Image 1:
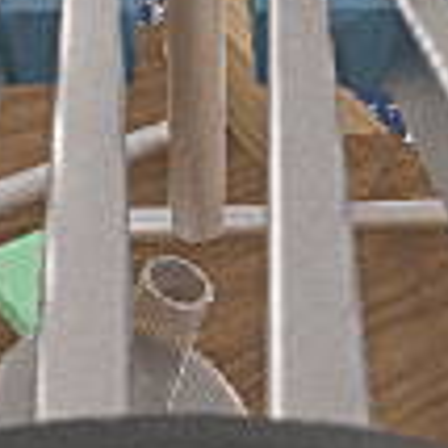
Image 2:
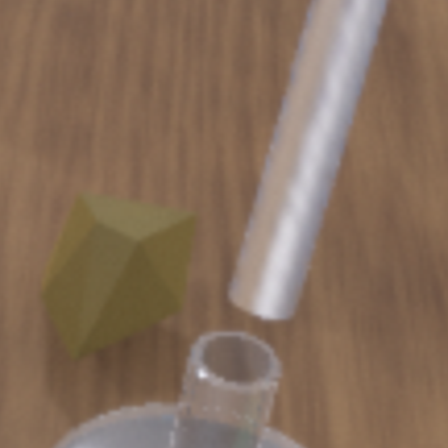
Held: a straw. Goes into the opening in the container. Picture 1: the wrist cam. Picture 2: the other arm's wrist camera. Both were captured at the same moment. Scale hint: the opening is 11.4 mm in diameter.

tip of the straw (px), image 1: (197, 222)
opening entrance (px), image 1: (177, 280)
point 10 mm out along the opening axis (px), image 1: (192, 239)
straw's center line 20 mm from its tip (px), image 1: (196, 140)
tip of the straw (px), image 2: (260, 304)
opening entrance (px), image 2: (236, 359)
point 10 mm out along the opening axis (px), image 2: (248, 309)
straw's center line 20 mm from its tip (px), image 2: (297, 181)
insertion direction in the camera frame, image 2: [-0.10, 0.72, 0.68]
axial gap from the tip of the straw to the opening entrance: 13 mm
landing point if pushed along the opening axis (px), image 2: (245, 367)
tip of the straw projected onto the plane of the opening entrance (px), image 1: (178, 273)
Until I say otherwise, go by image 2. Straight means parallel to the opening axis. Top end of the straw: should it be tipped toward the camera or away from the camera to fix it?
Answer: toward
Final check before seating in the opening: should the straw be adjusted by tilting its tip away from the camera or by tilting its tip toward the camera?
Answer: It should be adjusted by tilting its tip 19° away from the camera.
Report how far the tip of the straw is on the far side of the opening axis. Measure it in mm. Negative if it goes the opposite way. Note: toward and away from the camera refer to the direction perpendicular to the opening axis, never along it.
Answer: -1
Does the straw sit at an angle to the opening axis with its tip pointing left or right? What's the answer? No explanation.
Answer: left
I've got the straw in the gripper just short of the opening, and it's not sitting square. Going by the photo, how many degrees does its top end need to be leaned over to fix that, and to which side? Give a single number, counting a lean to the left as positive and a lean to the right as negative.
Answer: 3°
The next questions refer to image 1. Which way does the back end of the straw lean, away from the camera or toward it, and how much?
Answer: Toward the camera, 12 degrees.
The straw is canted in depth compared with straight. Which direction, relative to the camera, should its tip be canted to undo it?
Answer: Toward the camera
